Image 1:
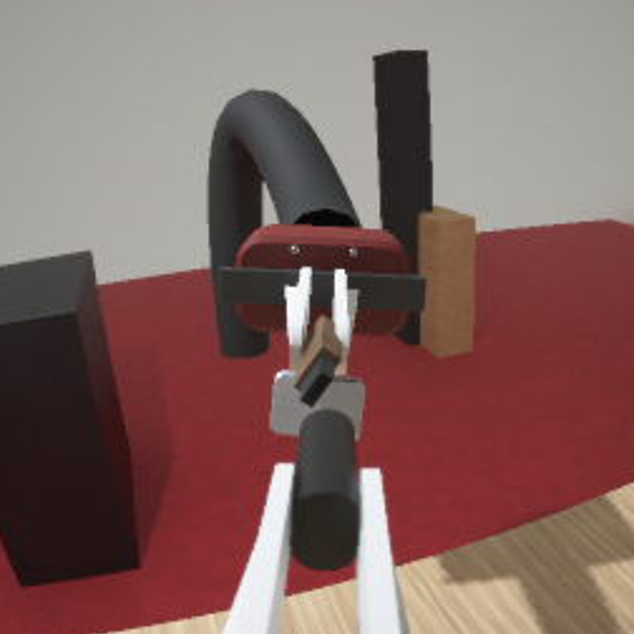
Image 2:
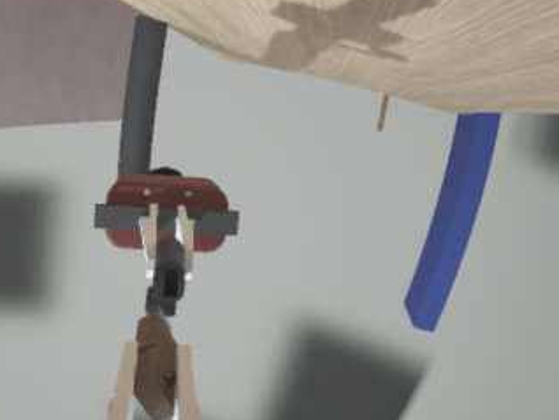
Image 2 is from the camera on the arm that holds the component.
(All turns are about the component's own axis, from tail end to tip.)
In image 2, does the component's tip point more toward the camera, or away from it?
Away
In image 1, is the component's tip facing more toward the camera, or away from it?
Toward
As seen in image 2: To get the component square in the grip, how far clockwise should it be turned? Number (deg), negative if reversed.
31
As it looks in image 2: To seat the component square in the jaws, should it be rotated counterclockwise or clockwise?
Clockwise
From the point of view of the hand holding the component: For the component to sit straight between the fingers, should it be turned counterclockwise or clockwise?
Clockwise
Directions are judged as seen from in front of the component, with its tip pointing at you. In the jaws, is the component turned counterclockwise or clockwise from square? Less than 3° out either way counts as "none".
Clockwise
